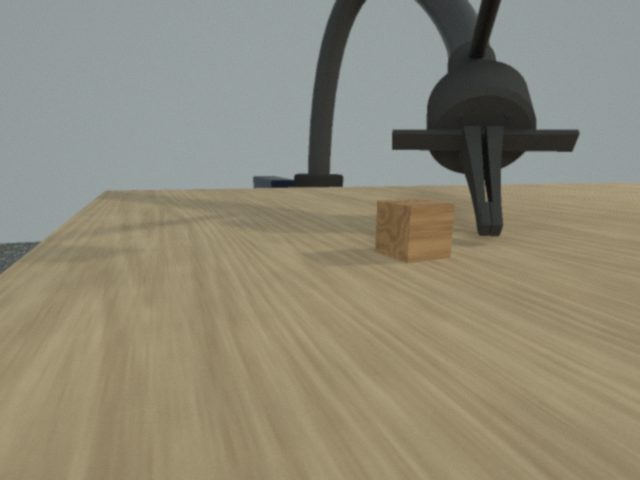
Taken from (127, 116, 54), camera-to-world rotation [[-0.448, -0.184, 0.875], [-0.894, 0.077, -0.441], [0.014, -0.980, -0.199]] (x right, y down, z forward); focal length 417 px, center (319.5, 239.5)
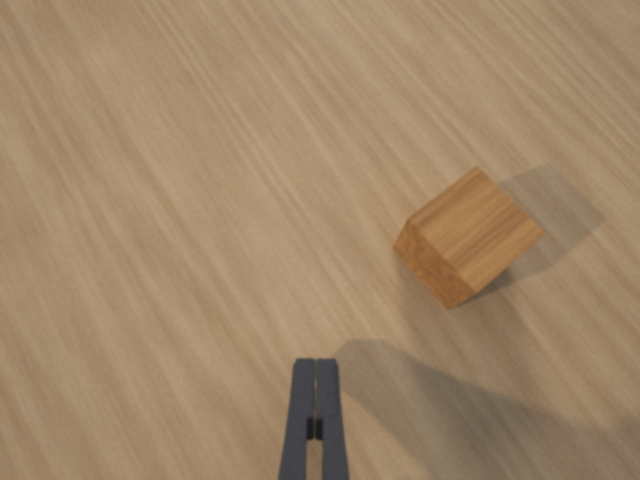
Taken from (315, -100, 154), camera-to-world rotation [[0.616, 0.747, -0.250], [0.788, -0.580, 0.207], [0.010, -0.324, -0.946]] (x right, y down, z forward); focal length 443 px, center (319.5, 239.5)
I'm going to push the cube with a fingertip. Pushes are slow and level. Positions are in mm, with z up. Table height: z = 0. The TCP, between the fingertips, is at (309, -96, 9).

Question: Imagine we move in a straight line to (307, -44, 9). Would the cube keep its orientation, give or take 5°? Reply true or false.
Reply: true
